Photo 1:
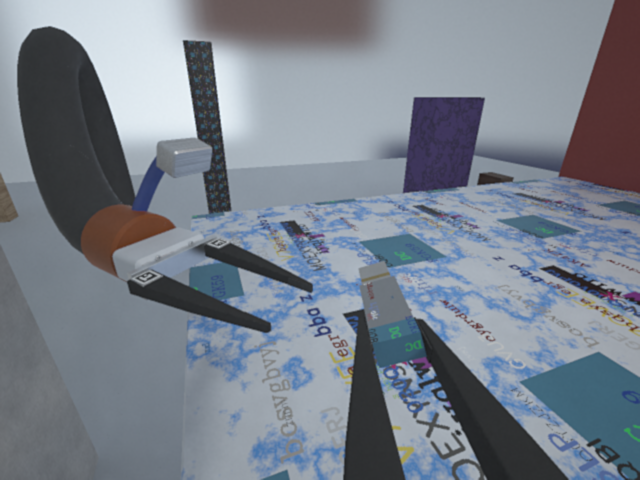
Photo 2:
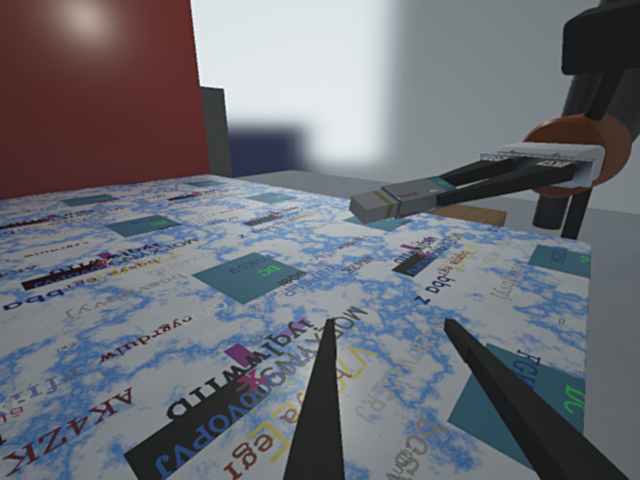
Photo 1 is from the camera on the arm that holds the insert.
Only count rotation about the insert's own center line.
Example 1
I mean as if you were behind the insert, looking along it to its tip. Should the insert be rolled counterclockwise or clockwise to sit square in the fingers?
Clockwise

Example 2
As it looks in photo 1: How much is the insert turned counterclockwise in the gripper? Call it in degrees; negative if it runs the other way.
18

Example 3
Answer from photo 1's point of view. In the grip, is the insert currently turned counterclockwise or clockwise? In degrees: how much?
18 degrees counterclockwise

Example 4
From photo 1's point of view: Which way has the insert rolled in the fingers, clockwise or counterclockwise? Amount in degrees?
18 degrees counterclockwise
